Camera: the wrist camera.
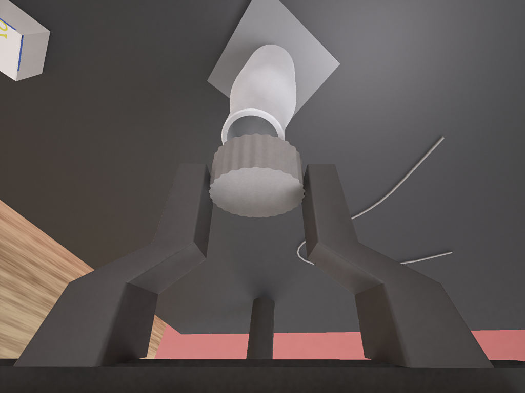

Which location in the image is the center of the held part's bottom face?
(257, 166)
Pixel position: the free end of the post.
(252, 141)
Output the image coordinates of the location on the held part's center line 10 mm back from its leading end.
(257, 188)
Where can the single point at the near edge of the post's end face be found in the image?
(258, 111)
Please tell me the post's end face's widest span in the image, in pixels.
62 px
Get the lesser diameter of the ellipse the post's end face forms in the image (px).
55 px
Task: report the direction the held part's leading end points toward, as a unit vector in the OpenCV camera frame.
[0.00, -0.86, 0.52]
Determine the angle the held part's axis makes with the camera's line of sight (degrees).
51 deg
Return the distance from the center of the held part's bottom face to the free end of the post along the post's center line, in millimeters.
14 mm
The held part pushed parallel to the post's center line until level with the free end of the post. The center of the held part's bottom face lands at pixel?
(261, 147)
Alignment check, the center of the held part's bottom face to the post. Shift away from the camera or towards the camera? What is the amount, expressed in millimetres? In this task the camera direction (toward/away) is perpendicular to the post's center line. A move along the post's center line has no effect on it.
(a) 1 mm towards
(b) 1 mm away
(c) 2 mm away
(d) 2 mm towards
d
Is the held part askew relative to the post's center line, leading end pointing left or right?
Left
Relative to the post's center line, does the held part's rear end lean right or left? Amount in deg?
Right, 9 deg
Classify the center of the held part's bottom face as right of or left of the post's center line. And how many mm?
Right, 4 mm
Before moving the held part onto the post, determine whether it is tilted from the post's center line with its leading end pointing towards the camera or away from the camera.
Towards
